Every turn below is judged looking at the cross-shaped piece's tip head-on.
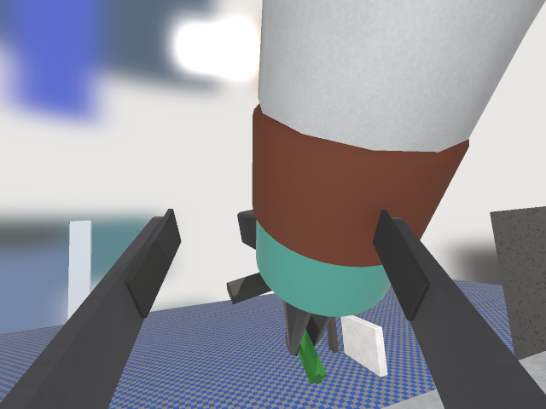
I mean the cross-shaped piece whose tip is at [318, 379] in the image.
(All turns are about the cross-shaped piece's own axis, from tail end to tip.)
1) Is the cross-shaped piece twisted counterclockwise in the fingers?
Yes
